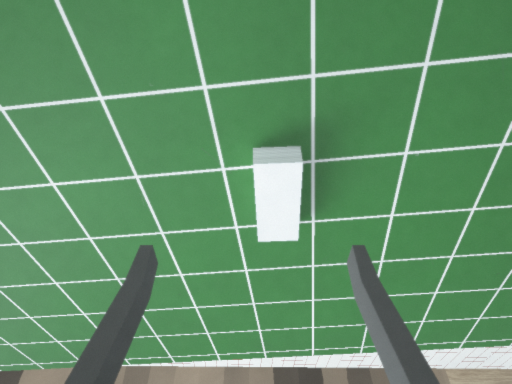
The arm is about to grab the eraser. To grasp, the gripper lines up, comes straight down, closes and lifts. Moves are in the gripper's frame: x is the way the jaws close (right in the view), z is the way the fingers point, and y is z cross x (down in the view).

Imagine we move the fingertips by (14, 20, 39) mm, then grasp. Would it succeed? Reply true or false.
true
